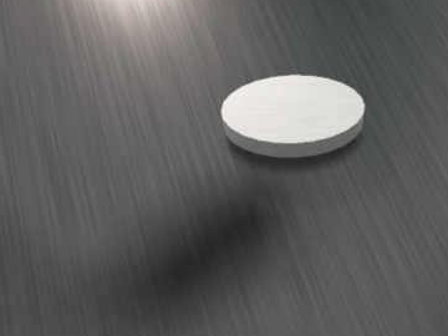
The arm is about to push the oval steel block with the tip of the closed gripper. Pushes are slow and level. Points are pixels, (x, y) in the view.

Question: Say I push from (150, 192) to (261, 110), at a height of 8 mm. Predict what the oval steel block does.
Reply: It slides, and turns clockwise by about 25° (seen from above).
